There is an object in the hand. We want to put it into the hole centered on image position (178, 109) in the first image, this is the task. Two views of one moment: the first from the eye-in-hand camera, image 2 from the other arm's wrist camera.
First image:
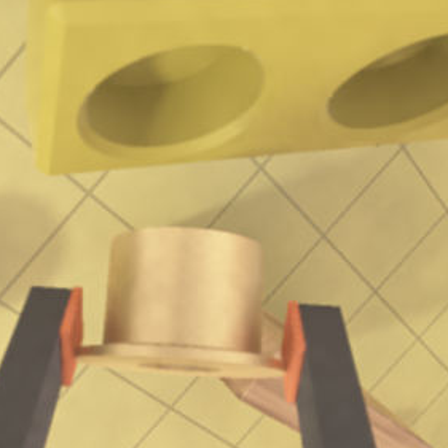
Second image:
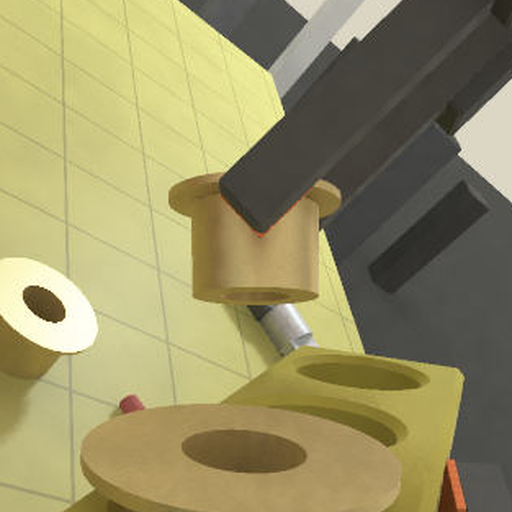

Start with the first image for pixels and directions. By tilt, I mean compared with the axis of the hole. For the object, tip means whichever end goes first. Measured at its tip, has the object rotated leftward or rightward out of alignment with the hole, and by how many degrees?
Rightward, 17°
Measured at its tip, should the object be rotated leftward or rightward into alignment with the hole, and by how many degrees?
Leftward, 17°
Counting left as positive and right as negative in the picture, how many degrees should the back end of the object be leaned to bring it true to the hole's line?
-17°
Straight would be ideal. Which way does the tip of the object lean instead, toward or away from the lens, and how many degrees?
Toward the lens, 5°
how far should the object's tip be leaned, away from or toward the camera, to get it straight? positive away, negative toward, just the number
+5°
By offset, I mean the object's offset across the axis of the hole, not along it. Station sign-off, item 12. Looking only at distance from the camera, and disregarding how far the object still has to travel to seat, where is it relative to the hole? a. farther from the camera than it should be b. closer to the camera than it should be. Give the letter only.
a
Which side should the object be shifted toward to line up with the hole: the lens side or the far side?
the lens side
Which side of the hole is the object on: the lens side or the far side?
the far side
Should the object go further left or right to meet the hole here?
right
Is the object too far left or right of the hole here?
left
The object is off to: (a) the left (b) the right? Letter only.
a
